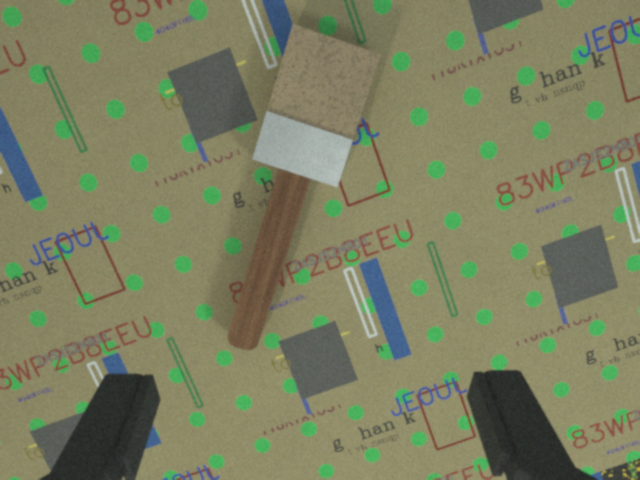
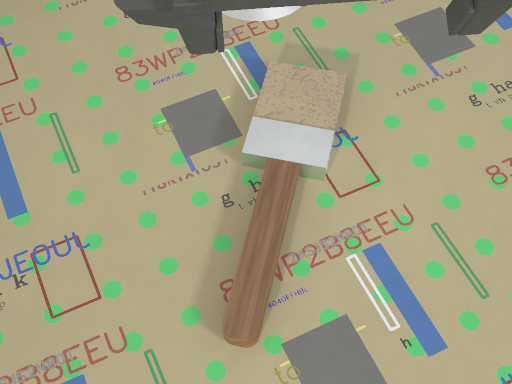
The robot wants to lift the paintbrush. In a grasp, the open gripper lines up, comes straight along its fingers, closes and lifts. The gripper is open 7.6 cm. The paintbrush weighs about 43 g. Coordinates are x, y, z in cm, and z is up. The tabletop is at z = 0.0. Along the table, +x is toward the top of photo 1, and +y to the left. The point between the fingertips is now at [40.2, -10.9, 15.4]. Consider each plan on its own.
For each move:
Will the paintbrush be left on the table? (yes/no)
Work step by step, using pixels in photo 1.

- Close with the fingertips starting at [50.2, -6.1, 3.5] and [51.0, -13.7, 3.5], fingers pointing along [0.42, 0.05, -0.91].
Open fingertips: [211, 60] and [374, 41]
Their height above the table: 3.5 cm
Way in: clear.
Between the pads: nothing. They close 2.3 cm short of it.
Answer: yes

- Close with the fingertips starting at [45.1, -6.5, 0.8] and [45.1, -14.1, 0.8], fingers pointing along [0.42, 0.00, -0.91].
Open fingertips: [233, 171] and [374, 170]
Their height above the table: 0.8 cm
Way in: clear.
The fingers overlap it by 0.7 cm from their tips.
Width at the pads: 4.1 cm
Once gripped, the pads press on it about 20° from head-on.
Weight: about 43 g
Center of mass: [296, 170]
The pads can hold that.
Answer: no

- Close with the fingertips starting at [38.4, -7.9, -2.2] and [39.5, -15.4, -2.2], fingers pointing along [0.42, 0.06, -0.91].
Open fingertips: [266, 276] and [386, 258]
Their height above the table: -2.2 cm
Way in: a finger hits the paintbrush at [249, 330].
Answer: yes

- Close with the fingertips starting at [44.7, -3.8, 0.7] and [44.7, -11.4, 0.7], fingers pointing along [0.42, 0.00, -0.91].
Open fingertips: [182, 177] and [322, 177]
Their height above the table: 0.7 cm
Way in: a finger hits the paintbrush at [337, 187].
Answer: yes

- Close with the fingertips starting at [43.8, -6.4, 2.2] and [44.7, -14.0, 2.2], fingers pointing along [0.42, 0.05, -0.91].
Open fingertips: [227, 196] and [374, 177]
Their height above the table: 2.2 cm
Way in: clear.
Between the pads: nothing. They close 0.8 cm short of it.
Answer: yes
